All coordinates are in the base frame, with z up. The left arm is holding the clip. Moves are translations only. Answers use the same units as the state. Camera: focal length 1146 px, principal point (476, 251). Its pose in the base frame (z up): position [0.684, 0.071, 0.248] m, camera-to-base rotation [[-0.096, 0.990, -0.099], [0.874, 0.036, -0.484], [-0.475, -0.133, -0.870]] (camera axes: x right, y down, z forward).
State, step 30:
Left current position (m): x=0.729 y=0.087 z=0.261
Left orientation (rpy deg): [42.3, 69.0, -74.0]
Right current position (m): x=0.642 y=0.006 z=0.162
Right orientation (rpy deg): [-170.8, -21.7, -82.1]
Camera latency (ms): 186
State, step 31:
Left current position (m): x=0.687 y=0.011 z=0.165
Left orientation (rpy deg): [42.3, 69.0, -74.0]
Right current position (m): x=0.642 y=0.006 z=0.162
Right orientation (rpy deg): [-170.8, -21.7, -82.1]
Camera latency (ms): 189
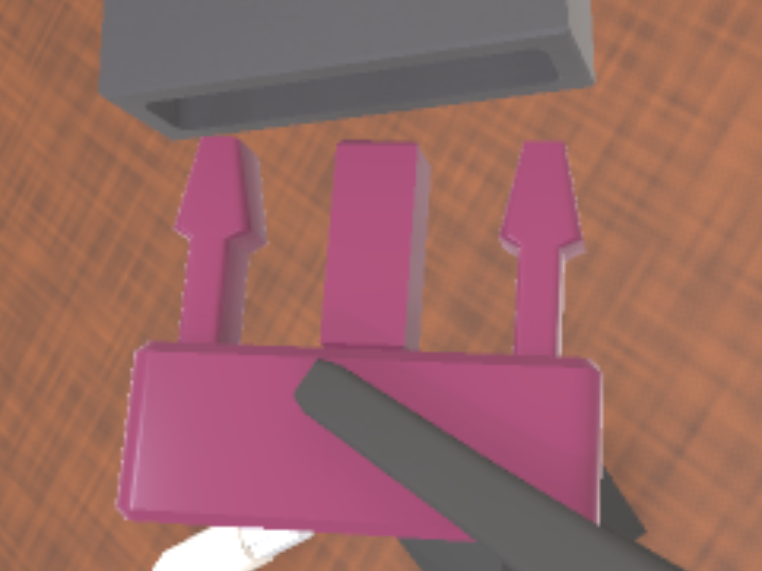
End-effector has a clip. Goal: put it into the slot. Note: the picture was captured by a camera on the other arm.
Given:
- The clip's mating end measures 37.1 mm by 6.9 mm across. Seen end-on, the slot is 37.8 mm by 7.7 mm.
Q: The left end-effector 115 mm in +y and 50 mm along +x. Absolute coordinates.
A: x=0.737 y=0.126 z=0.165

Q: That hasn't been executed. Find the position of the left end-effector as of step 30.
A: x=0.729 y=0.087 z=0.261

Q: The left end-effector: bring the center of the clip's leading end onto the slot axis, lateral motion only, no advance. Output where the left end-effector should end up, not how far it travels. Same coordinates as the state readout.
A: x=0.687 y=0.010 z=0.169

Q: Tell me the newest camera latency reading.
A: 189 ms
